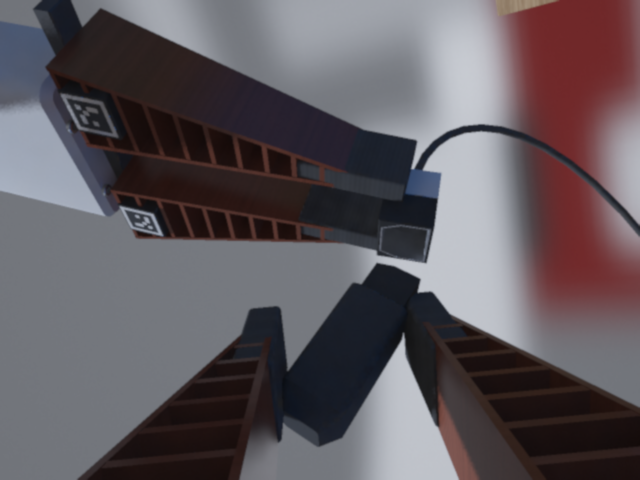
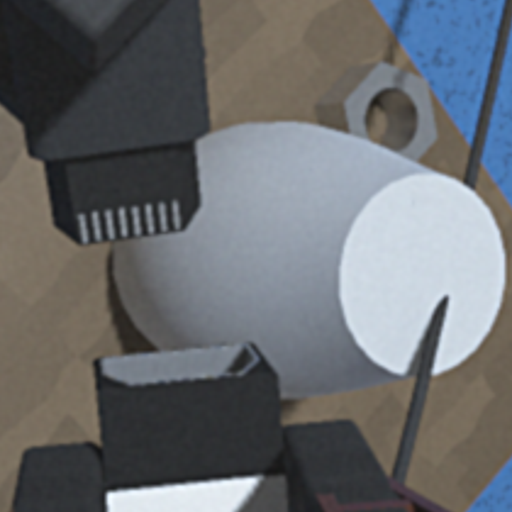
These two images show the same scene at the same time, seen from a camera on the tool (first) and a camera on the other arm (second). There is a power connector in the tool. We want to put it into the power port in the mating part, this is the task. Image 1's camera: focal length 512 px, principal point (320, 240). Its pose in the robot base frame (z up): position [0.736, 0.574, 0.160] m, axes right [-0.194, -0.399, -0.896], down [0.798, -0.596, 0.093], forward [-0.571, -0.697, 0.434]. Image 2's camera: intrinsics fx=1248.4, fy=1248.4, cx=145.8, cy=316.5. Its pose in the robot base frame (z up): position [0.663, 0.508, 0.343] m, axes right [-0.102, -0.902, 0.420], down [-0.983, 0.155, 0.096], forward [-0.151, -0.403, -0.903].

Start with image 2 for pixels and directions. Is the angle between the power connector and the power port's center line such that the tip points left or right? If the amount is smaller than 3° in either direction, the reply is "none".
none
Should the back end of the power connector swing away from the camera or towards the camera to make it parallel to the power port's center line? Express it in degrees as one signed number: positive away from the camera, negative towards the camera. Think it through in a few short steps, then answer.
If it were straight, the power connector would be seen about 84° from end-on
It's seen about 64° from end-on
Its back end leans 84 - 64 = 20° towards the camera, so its tip points away from the camera
=> 20
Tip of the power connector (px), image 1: (396, 283)
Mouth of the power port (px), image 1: (403, 242)
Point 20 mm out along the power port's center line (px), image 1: (394, 294)
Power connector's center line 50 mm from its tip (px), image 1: (303, 423)
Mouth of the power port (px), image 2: (180, 364)
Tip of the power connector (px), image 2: (126, 212)
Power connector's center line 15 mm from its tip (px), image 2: (111, 92)
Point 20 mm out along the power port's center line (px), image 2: (166, 199)
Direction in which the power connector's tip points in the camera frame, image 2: [0.11, 0.85, 0.51]
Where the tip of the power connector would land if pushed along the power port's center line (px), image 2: (140, 368)
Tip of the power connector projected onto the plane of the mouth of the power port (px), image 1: (404, 234)
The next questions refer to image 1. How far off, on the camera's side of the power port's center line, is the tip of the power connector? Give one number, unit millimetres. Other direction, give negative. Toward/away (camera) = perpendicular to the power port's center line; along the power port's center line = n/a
4.8
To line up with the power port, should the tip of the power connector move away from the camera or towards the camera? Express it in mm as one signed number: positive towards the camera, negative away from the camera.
-4.8
